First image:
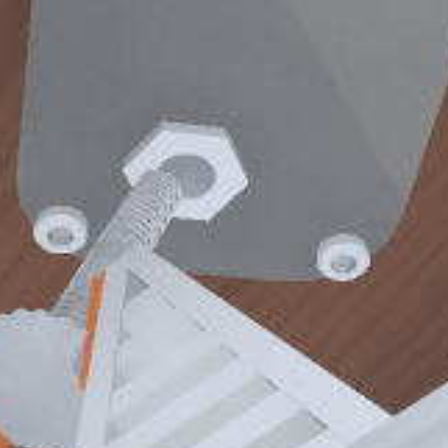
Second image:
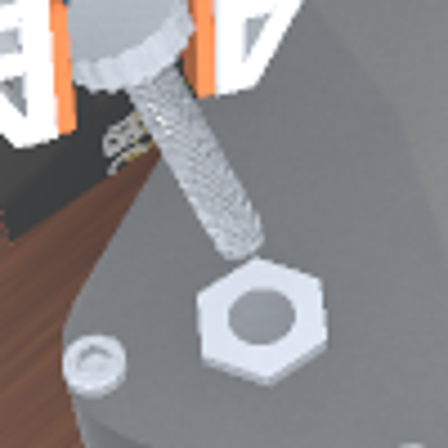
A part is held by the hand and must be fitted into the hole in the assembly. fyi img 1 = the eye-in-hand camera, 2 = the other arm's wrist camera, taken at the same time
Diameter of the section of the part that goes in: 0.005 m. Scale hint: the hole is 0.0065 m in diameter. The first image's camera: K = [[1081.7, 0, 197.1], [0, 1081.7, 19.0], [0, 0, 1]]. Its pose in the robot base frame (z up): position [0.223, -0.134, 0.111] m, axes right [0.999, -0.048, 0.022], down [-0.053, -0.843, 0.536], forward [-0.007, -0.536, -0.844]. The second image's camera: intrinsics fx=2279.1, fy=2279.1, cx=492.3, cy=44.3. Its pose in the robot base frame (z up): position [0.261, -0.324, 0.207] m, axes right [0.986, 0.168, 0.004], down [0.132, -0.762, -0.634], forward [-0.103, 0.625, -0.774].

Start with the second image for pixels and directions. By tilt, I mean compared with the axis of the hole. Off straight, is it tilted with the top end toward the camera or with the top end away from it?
Top away

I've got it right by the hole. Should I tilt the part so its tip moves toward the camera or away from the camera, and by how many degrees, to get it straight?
Tip away from the camera, 13°

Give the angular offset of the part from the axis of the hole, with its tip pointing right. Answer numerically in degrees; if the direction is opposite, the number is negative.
+16
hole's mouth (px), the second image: (261, 316)
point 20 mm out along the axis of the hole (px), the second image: (245, 194)
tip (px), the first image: (160, 188)
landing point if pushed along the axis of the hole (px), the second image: (246, 277)
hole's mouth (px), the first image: (186, 177)
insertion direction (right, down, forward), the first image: [-0.02, -0.54, 0.84]
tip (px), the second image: (241, 240)
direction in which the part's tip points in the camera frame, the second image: [0.31, 0.72, 0.62]
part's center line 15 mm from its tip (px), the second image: (179, 130)
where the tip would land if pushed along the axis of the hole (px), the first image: (160, 148)
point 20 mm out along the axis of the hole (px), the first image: (188, 319)
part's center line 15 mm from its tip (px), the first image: (102, 282)
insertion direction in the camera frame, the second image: [0.00, 0.63, 0.77]

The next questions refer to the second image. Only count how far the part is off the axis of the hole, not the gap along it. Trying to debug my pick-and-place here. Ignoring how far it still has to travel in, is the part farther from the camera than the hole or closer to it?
Farther

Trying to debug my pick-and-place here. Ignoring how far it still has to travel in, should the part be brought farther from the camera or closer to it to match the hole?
Closer

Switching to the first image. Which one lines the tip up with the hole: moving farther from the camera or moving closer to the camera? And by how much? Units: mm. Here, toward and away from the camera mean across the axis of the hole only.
3.9 mm farther

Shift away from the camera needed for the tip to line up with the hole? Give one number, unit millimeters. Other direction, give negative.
+3.9
